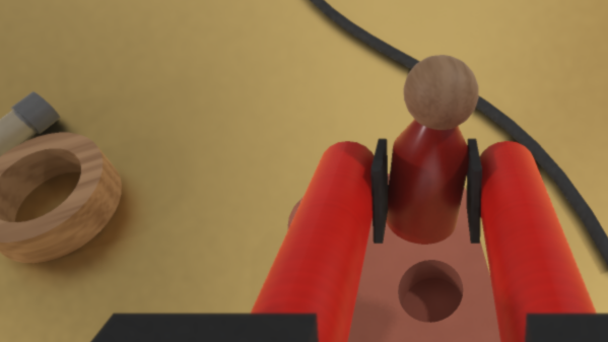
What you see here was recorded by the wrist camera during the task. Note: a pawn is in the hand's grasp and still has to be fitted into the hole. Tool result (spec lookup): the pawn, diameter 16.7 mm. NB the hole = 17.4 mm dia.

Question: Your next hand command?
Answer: Swing the pawn's back end 13° left and 13° closer to the camera, pivoting on its bottom. Move the pawn 4.1 mm closer to the camera. Then guide it straight in.
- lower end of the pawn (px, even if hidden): x=420, y=218
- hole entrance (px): x=430, y=290
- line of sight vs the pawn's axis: 45°
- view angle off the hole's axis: 24°
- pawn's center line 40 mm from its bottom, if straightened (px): x=403, y=107
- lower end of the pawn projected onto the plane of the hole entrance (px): x=429, y=275
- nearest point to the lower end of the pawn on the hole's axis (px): x=421, y=234
